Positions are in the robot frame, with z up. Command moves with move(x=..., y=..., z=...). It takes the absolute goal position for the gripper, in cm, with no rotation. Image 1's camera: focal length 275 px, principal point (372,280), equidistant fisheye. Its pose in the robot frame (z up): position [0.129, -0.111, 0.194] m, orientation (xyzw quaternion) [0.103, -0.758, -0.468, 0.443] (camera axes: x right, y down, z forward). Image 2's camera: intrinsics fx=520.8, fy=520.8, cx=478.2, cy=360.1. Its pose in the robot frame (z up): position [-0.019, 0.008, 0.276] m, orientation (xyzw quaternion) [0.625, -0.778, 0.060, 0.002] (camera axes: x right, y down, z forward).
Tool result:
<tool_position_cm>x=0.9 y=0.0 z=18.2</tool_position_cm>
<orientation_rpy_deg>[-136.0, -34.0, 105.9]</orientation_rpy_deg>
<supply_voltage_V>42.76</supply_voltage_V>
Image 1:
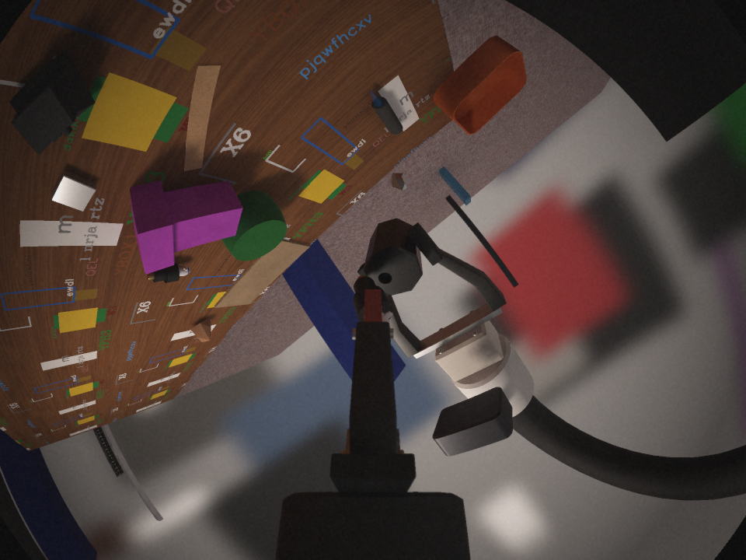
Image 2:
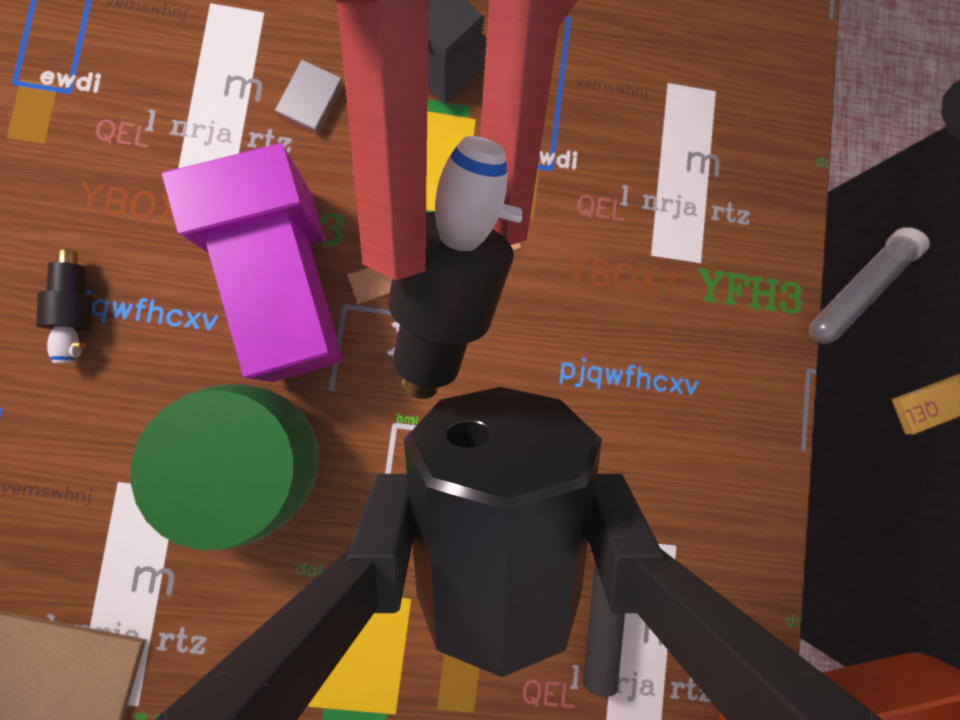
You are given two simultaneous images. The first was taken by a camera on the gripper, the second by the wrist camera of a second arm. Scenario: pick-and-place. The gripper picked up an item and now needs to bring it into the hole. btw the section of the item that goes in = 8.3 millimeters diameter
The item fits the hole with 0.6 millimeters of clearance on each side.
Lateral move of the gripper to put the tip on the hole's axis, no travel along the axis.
move(x=0.1, y=-0.9, z=19.2)
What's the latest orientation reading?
[-136.0, -34.0, 105.9]
